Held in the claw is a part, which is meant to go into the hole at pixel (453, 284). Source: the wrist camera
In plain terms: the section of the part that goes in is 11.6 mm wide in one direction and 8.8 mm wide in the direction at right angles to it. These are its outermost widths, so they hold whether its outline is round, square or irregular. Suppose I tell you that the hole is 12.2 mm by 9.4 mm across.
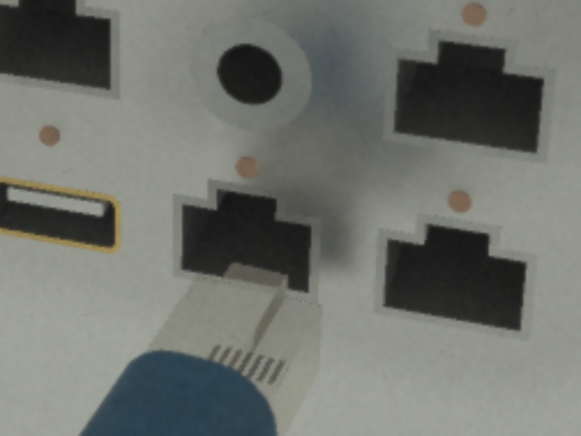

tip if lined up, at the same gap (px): (442,330)

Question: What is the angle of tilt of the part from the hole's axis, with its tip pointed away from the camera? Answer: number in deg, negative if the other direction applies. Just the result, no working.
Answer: -1

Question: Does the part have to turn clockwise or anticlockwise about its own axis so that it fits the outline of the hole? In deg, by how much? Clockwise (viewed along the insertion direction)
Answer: 0°

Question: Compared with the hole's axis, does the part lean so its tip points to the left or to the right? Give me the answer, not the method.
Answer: right
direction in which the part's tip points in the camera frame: [0.41, -0.33, 0.85]
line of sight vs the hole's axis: 34°
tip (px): (258,320)
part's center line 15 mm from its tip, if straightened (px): (214,424)
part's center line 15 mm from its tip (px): (198,421)
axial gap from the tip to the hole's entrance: 7.1 mm

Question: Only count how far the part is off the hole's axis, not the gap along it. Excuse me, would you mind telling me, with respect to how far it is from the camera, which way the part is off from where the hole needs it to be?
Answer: Too far from the camera
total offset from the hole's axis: 16.1 mm
